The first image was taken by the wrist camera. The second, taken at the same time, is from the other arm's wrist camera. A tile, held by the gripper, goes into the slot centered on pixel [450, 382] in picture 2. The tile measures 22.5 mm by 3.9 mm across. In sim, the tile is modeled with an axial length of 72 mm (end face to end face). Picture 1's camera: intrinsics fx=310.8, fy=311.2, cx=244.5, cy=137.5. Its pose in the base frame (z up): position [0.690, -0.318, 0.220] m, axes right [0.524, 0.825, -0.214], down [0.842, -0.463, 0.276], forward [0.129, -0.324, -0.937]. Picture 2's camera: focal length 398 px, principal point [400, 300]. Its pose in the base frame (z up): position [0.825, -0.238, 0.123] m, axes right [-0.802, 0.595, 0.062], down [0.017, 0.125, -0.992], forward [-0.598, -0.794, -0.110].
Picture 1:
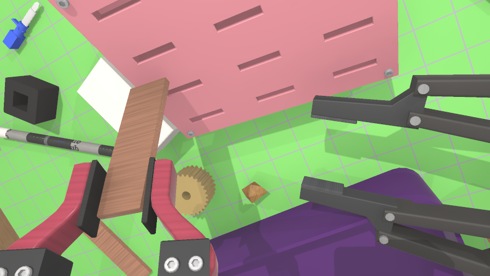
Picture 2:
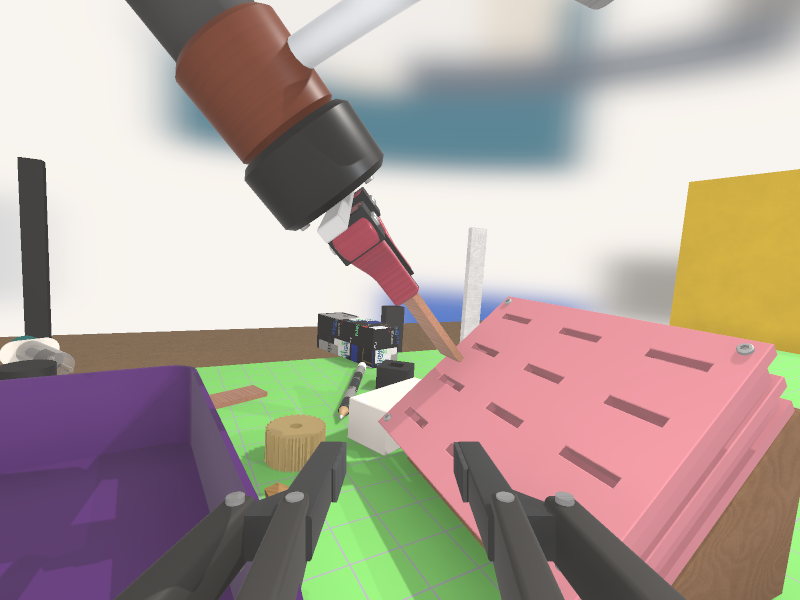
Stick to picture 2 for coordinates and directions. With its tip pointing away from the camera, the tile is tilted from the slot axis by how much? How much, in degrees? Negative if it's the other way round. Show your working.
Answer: Tip at [452, 356]
30 mm back along its center line: [424, 317]
If it were straight, that would be at [424, 318]
The difference has a component of 1.0 px away from the camera
At about 0.74 px/mm, that's 1.0 / 0.74 = 1.4 mm
Its tail end leans asin(1.4 / 30) = 3° that way, so its tip points towards the camera
Answer: -3
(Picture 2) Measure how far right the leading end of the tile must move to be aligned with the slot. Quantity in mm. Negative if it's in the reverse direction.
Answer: -9.4
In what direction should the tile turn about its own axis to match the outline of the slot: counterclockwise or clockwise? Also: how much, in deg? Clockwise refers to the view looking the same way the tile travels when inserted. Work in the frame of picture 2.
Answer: 0 degrees
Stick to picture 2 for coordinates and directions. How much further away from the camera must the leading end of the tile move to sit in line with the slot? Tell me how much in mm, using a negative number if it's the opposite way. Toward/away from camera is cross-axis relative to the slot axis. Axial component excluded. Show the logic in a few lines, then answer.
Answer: Picture 2: tip at [452, 356], slot at [450, 382]
Picture 1: tip at [149, 85], slot at [183, 88]
Let g be the gap along the axis, d the offset away from picture 2's camera, and s the offset to the right in picture 2
s ≈ 9.4 mm
In picture 2 it looks 11.5 mm out along the axis: 0.83 g + 0.56 d - 0.01 s = 11.5
In picture 1 it looks -17.7 mm across the axis (right is positive): -0.94 d - 0.35 s = -17.7
Solving: g = 3.6 mm, d = 15.3 mm
Answer: -15.3
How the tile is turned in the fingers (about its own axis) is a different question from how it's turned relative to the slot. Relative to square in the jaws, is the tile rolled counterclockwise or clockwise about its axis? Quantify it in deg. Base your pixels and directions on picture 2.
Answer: 23 degrees counterclockwise
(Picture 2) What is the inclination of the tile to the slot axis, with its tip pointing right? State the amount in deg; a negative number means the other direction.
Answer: 0
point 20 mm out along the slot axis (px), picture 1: [180, 115]
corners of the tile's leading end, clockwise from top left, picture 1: [130, 88], [165, 76], [169, 81], [135, 93]
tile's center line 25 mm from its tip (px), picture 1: [141, 121]
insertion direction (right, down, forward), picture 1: [-0.05, -0.81, 0.58]
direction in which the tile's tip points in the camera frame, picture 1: [-0.01, -0.82, 0.58]
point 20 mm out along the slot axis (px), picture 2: [431, 356]
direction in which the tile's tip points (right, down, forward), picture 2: [0.56, 0.77, 0.31]
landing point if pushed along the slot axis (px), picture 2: [455, 360]
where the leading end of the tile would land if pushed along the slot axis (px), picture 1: [150, 80]
